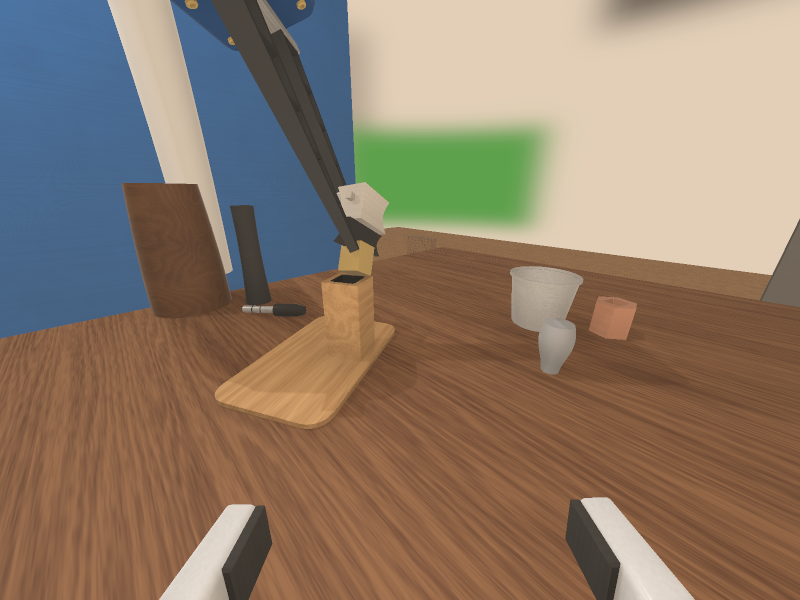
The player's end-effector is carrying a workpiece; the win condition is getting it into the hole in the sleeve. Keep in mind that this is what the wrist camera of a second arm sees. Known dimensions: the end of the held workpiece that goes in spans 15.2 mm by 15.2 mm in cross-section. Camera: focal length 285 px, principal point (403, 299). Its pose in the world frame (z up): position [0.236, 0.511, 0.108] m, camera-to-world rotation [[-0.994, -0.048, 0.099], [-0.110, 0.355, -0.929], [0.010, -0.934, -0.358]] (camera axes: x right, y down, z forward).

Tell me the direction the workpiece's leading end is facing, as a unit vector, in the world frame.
[0.05, 0.45, -0.89]
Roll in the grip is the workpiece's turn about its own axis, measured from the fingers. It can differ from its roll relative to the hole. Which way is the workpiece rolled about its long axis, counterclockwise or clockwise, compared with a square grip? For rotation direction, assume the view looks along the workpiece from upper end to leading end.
clockwise
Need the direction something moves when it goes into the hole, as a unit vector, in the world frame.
[0.00, 0.00, -1.00]
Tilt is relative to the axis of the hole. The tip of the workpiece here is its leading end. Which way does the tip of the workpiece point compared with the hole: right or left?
Left
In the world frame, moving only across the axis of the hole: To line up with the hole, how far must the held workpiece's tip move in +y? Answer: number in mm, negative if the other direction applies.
-1.0
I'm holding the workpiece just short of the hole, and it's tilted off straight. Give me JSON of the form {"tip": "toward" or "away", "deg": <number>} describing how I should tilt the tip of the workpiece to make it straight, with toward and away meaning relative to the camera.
{"tip": "away", "deg": 25.2}
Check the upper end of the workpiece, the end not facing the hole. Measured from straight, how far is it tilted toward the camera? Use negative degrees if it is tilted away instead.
-25.2°
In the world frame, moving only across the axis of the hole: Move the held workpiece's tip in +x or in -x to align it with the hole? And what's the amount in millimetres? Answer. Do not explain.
4.9 mm +x
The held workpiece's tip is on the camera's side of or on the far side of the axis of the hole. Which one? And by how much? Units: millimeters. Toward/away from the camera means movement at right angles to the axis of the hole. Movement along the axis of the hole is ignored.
Can't tell exactly from this view: probably between 10.0 mm to the camera's side and 0.0 mm. A closer look or another angle would help.
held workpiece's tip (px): (354, 273)
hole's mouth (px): (347, 278)
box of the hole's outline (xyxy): [330, 274, 364, 283]
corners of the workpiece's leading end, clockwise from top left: (338, 270), (356, 270), (370, 275), (352, 275)
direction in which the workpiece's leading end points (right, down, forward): [-0.11, 0.99, -0.10]
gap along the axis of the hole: 4.1 mm
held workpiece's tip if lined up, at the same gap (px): (347, 272)
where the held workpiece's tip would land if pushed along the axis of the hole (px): (355, 279)
